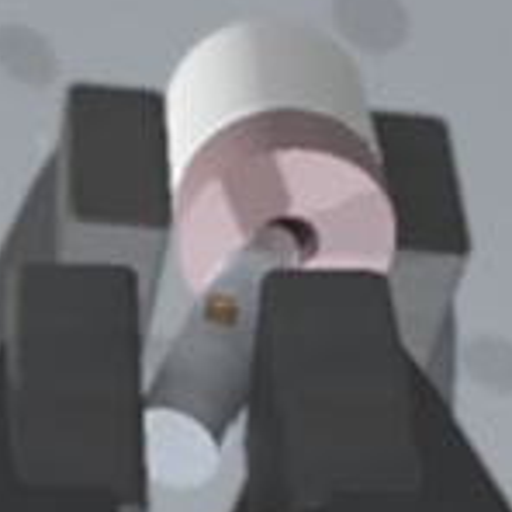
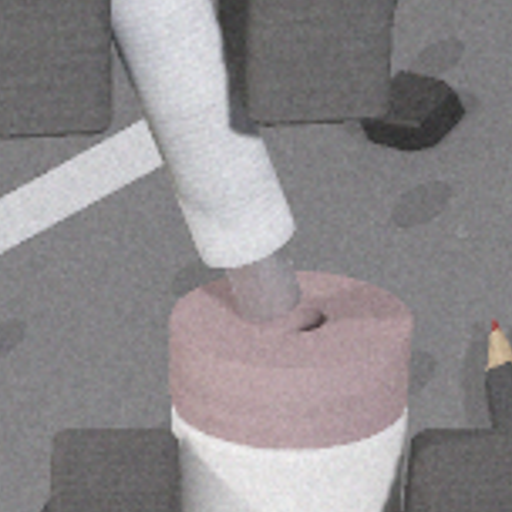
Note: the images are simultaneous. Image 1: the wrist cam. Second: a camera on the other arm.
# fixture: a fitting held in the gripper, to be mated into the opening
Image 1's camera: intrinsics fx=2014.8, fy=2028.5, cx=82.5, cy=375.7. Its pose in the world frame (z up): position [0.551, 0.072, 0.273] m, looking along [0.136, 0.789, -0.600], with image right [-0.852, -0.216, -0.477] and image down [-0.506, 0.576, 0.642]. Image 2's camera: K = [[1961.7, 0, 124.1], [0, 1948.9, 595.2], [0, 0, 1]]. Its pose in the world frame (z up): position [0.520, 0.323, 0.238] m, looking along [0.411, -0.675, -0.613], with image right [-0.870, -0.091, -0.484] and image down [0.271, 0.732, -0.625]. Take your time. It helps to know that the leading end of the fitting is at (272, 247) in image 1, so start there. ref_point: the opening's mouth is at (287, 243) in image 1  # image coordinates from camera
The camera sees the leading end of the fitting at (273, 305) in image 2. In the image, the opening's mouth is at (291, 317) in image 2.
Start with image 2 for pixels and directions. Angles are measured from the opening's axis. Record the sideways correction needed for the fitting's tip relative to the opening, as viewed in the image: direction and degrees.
Left, 20.3°

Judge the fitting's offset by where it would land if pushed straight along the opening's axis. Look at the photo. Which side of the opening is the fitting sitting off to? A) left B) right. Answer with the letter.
A

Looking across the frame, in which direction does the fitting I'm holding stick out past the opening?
To the left.

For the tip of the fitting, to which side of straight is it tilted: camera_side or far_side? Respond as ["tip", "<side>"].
["tip", "far_side"]

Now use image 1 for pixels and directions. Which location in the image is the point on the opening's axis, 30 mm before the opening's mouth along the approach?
(322, 467)

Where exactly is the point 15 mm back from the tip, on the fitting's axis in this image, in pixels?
(222, 347)

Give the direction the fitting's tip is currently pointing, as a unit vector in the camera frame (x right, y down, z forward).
[0.34, -0.59, 0.73]

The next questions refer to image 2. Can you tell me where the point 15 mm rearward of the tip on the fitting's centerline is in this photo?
(207, 137)

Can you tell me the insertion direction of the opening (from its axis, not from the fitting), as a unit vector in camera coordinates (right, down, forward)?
[0.02, 0.85, 0.53]

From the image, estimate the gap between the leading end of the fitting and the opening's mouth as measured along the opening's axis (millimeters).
1.0

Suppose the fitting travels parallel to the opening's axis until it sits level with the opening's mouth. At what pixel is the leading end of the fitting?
(273, 317)

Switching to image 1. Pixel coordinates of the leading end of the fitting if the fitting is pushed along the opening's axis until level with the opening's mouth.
(271, 241)

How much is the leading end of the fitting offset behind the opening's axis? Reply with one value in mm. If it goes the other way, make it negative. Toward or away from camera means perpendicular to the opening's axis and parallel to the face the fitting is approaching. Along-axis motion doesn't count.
-0.4

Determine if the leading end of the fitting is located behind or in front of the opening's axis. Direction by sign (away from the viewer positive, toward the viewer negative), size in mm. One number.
-0.4
